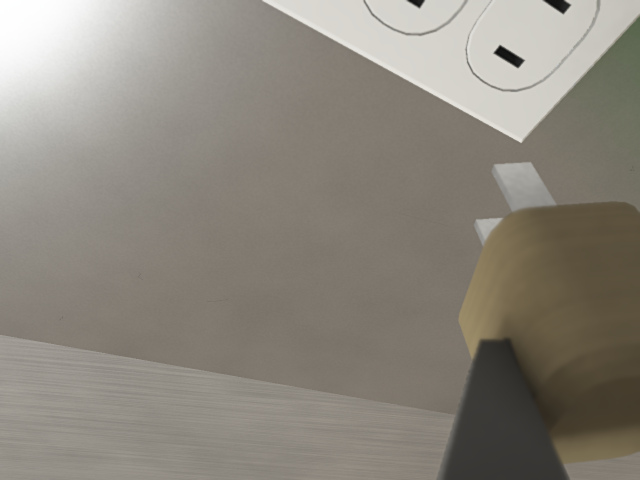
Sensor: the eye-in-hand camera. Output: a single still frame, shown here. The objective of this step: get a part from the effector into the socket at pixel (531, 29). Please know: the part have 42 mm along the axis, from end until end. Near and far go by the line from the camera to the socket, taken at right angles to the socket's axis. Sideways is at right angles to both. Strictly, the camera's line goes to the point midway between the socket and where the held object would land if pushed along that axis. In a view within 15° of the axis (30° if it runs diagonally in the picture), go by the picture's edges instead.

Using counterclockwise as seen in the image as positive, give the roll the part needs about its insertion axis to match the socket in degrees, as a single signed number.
-28
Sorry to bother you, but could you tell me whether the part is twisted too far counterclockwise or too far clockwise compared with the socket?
Counterclockwise
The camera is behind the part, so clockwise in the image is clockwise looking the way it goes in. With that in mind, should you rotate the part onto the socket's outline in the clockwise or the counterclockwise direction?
Rotate it in the clockwise direction.
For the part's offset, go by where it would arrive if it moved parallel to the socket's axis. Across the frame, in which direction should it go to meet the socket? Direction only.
right
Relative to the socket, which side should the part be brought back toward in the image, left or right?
Right
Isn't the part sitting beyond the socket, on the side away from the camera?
Yes
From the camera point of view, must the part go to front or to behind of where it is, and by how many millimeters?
To front, 6.1 mm
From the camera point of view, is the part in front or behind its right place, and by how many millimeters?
Behind, 6.1 mm
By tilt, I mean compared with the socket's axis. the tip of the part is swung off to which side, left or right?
left
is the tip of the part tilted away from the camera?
no
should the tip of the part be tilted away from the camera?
yes
